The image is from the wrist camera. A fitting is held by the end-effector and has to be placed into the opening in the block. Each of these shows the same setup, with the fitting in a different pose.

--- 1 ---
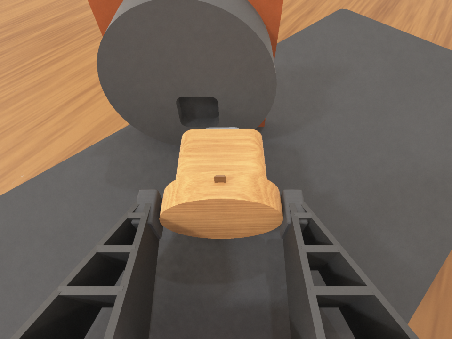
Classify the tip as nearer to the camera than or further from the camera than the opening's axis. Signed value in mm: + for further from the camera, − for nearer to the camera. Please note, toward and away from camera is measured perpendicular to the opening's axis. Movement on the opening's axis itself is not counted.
5.6
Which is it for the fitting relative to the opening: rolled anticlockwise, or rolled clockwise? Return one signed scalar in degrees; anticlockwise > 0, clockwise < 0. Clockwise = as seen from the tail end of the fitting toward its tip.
0

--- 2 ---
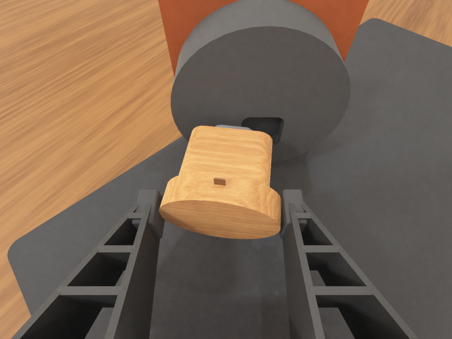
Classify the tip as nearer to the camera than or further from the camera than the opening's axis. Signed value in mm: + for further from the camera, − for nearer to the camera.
-2.4
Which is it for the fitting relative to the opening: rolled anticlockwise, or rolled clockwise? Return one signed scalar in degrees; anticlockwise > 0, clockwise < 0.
0

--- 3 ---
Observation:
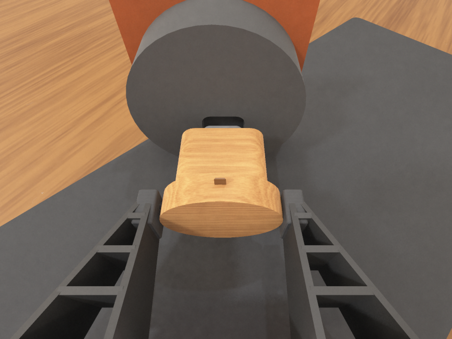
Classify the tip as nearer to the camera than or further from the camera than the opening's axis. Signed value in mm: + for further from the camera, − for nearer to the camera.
0.0
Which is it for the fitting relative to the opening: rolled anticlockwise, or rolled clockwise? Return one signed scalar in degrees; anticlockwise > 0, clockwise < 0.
0

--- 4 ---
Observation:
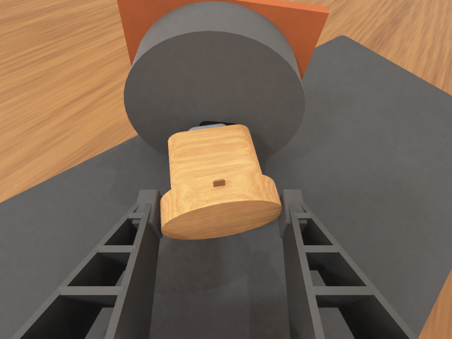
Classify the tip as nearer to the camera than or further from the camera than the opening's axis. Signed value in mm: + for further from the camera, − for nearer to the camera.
-2.1
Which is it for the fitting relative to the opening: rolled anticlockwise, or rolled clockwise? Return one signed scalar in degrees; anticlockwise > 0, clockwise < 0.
7

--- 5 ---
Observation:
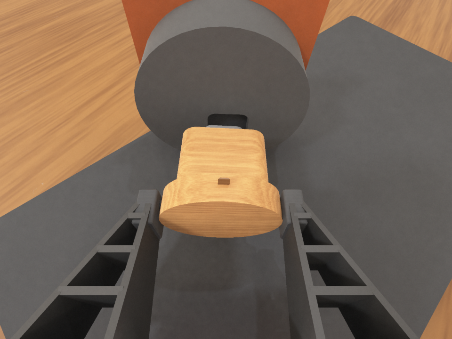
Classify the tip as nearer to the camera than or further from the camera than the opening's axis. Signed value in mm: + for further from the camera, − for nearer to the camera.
-2.2
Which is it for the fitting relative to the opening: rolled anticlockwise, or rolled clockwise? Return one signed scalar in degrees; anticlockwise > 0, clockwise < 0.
-1

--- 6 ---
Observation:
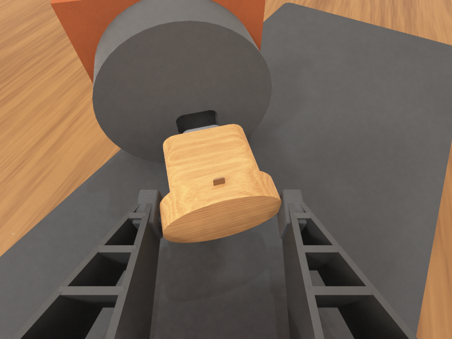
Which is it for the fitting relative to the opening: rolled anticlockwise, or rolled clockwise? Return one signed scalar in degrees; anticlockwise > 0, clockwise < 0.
0

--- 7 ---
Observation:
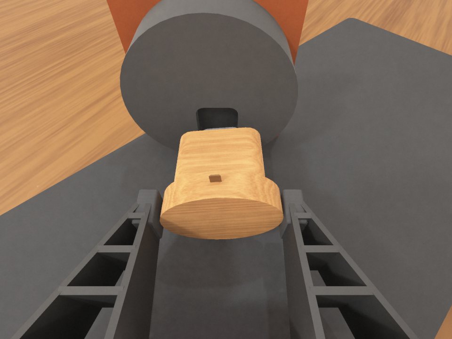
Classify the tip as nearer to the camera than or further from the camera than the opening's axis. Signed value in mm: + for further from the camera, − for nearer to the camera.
4.1
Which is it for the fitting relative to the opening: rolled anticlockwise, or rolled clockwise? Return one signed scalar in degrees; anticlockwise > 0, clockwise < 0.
5

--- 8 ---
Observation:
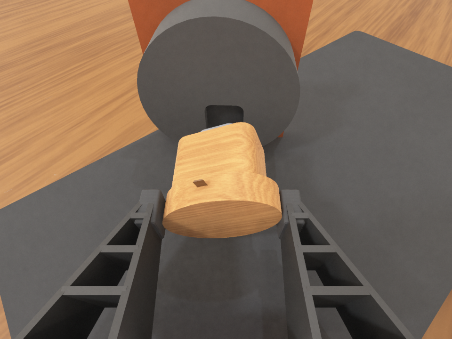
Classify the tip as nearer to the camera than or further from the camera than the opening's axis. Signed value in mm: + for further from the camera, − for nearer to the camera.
-3.9
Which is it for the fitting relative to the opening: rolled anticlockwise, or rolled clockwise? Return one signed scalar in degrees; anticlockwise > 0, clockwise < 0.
20
